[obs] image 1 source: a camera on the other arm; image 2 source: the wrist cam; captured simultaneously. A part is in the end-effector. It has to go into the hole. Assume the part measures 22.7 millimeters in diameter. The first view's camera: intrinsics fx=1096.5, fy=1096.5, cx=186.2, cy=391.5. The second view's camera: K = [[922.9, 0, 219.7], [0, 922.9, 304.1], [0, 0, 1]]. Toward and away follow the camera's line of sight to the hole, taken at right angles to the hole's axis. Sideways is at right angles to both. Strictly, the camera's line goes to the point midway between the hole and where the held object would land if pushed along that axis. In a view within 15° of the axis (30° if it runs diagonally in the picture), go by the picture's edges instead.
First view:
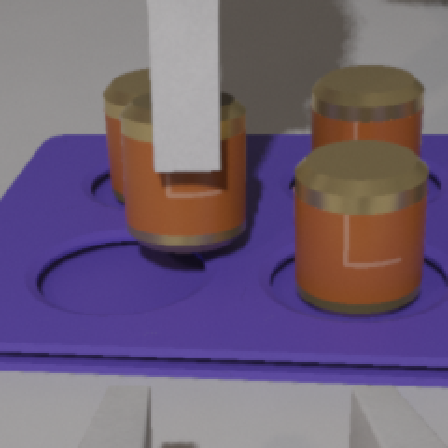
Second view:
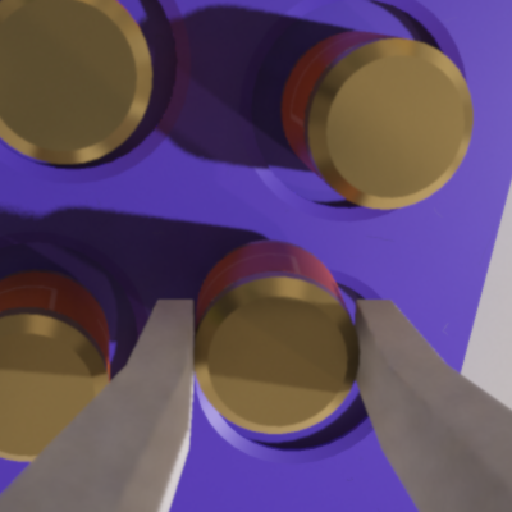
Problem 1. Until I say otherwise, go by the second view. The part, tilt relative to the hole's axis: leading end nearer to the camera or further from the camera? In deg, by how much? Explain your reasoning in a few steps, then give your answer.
If it were straight, the part would be seen about 21° from end-on
It's seen about 17° from end-on
Its rear end leans 21 - 17 = 4° nearer to the camera, so its leading end points further from the camera
Answer: Further, 4°

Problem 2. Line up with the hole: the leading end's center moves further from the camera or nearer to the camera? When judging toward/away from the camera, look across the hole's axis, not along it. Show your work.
The second view: leading end at [268, 306], hole at [301, 369]
The first view: leading end at [186, 236], hole at [121, 269]
Let g be the gap along the axis, d the offset away from the second view's camera, and s the offset to the right in the second view
s ≈ -0.2 mm
In the second view it looks -11.3 mm out along the axis: 0.43 g + 0.9 d = -11.3
In the first view it looks 5.0 mm out along the axis: 0.9 g - 0.16 d - 0.41 s = 5.0
Solving: g = 3.0 mm, d = -14.0 mm
Answer: Further

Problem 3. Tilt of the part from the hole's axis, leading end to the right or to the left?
Right

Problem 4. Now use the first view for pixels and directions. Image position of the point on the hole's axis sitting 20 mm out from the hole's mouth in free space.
[110, 167]

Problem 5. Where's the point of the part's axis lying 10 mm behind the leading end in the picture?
[185, 184]

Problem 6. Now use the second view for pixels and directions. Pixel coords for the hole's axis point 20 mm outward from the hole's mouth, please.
[327, 421]

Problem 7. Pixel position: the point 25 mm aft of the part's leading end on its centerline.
[277, 361]

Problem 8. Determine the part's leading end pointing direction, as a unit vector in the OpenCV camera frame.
[0.00, -0.29, 0.96]

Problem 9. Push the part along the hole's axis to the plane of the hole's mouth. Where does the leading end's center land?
[265, 300]

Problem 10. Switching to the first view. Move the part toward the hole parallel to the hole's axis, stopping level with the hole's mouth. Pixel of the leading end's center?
[187, 250]

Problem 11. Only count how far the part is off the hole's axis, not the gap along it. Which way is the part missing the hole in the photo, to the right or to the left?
It's missing it to the right.

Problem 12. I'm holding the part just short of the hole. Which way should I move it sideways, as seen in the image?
Left.
